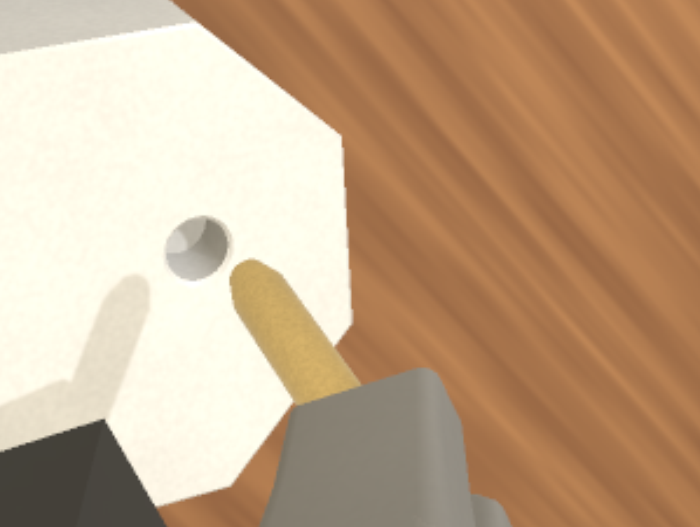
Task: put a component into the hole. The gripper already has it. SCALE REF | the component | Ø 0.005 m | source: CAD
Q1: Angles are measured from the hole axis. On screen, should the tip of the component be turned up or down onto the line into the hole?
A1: down
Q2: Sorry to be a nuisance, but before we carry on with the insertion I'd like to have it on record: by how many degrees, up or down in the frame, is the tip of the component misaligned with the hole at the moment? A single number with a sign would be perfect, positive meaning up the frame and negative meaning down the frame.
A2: +9.0°
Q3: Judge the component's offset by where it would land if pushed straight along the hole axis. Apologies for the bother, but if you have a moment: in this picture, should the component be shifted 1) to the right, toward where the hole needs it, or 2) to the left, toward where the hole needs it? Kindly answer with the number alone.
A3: 1
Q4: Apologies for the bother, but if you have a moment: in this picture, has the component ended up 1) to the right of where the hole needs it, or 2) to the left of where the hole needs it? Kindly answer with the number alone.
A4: 2
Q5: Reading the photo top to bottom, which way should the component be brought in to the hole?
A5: Toward the bottom
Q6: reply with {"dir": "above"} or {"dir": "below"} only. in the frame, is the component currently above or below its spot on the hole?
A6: {"dir": "above"}
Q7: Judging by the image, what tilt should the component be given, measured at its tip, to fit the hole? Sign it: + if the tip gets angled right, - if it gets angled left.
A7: 2.0°
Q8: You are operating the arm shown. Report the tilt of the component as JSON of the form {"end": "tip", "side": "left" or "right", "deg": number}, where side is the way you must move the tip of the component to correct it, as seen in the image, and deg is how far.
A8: {"end": "tip", "side": "right", "deg": 2.0}
